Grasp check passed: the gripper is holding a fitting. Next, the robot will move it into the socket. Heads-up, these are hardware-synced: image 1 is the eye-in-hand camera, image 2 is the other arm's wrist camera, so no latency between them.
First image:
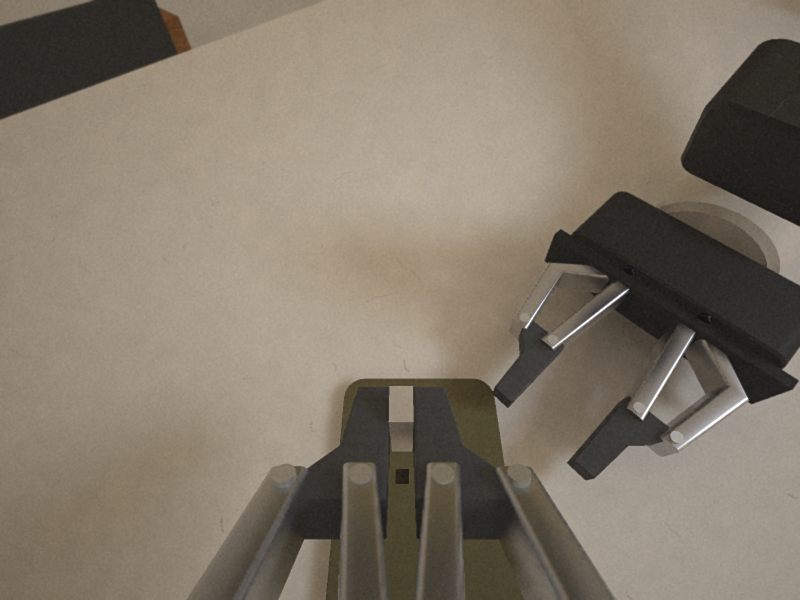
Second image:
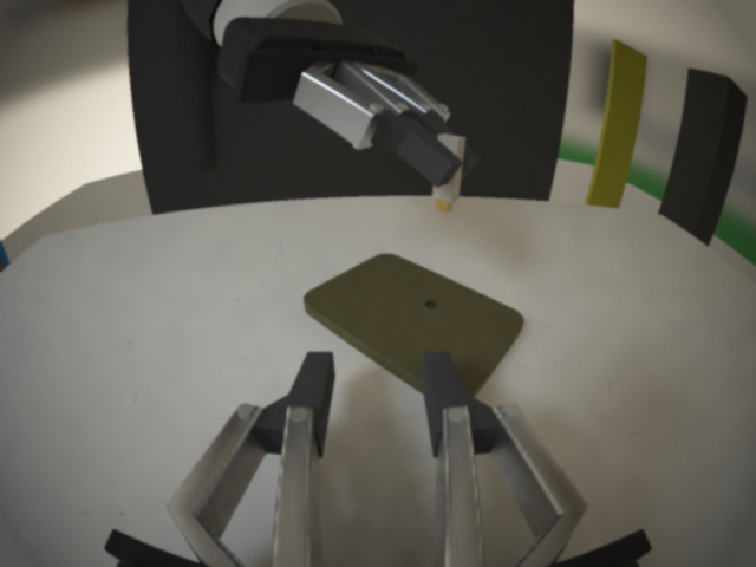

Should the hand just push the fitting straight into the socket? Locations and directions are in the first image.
Yes. It's lined up and straight, so push it straight in.

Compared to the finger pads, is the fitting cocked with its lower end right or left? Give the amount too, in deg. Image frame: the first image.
1° right

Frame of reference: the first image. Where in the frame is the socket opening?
[402, 476]

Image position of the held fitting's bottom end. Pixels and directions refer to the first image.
[402, 440]

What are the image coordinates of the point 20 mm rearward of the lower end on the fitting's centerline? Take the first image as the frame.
[401, 419]

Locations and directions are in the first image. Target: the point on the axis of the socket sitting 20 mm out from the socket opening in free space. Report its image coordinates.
[402, 464]

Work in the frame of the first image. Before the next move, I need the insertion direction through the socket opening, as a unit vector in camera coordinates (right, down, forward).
[0.00, 0.58, 0.81]

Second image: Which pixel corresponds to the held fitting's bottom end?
[444, 209]

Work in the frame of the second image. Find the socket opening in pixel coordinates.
[431, 304]

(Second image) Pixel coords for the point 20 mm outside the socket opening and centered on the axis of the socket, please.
[436, 270]

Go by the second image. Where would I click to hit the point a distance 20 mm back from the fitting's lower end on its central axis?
[449, 163]

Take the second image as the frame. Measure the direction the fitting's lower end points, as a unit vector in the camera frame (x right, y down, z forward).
[-0.02, 0.83, 0.55]

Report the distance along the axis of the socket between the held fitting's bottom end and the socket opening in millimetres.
49.7 mm

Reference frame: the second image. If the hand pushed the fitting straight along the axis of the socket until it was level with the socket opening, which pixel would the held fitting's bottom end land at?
[431, 304]

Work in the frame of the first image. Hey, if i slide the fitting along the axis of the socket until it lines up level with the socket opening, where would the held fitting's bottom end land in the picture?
[402, 476]
